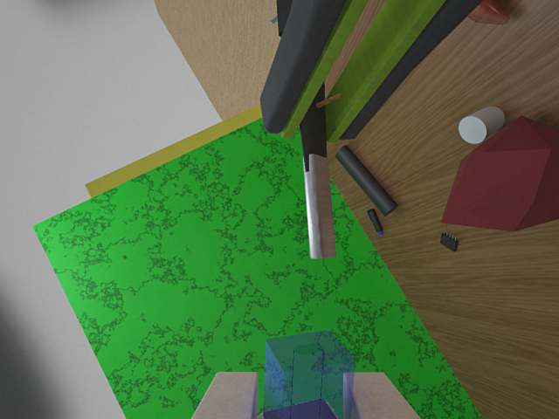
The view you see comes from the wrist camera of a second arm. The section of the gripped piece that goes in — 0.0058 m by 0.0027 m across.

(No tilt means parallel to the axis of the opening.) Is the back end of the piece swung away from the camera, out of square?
Yes

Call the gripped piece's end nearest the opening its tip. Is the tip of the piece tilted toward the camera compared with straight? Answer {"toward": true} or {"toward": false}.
{"toward": true}

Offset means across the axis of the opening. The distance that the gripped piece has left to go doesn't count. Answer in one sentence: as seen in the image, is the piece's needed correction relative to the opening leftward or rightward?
Its needed correction is leftward.

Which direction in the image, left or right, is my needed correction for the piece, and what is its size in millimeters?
Left, 1.6 mm

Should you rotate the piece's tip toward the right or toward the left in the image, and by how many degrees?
Toward the left, 8°

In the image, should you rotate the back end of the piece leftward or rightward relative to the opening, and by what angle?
Rightward, 8°

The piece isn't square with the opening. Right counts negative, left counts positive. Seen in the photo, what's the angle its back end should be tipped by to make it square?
-8°

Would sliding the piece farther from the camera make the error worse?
No
